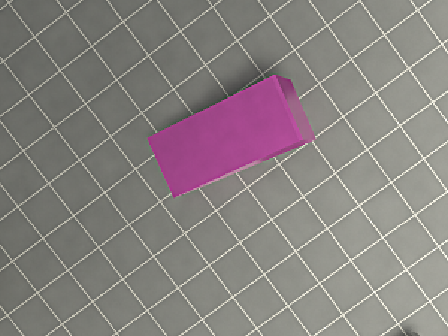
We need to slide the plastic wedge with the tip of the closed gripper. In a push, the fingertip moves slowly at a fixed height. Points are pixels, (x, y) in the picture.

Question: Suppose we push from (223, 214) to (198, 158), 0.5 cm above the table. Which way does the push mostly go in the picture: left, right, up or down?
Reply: up

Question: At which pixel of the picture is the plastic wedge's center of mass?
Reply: (245, 131)

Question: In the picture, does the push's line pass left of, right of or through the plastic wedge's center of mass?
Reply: Left of it

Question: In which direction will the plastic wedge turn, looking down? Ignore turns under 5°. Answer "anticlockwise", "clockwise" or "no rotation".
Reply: clockwise
